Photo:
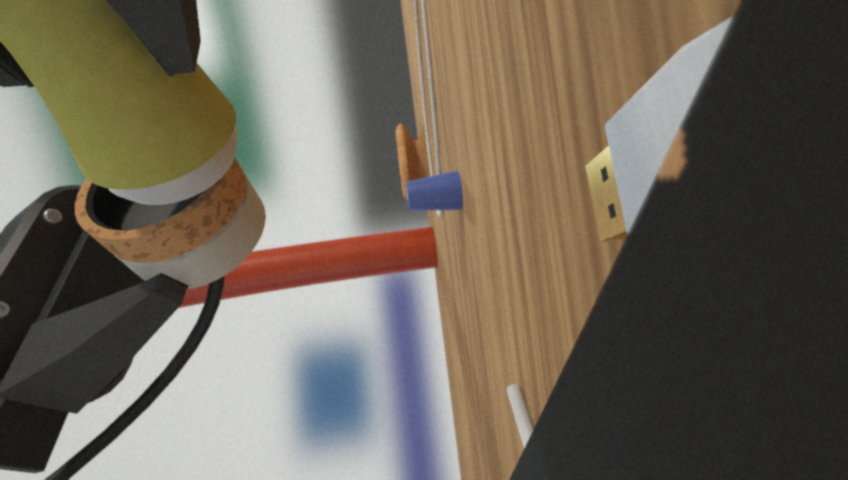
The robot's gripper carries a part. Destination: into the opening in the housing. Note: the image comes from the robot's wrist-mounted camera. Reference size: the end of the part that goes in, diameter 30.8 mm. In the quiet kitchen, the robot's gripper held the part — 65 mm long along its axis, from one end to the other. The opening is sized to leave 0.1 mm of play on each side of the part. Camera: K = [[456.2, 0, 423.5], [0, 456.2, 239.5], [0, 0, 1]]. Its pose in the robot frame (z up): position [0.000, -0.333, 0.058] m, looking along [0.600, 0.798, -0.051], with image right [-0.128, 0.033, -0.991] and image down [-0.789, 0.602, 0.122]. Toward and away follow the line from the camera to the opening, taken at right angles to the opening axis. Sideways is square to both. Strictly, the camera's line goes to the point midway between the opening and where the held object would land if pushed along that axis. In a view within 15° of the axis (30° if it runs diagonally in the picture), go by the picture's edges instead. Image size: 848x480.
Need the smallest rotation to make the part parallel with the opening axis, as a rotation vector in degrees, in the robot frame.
[-3, 0, 0]

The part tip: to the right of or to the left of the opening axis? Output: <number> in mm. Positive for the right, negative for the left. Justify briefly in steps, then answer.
Tip at (178, 161), opening at (153, 177)
Gap along the axis ≈ 3.2 mm
Pushed straight in, it lands at (185, 171)
Its miss has a component of 28.7 px to the right
Scale that way ≈ 4.35 px/mm
Offset = 28.7 / 4.35 = 6.6 mm
So: 6.6

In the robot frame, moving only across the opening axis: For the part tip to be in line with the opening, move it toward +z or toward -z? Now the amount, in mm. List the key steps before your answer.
Move to the right ≈ -6.6 mm, along [0.57, -0.08, -0.82]
Move away from the viewer ≈ 4.7 mm, along [0.82, 0.05, 0.57]
z: -6.6 × -0.82 + 4.7 × 0.57 = 8.1 mm
So: +z, 8.1 mm

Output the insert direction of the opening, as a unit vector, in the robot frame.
[0.00, 1.00, -0.09]
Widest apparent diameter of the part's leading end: 123 px
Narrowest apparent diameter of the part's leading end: 70 px
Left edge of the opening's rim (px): (92, 213)
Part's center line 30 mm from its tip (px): (98, 43)
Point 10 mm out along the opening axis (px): (127, 146)
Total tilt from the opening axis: 3°
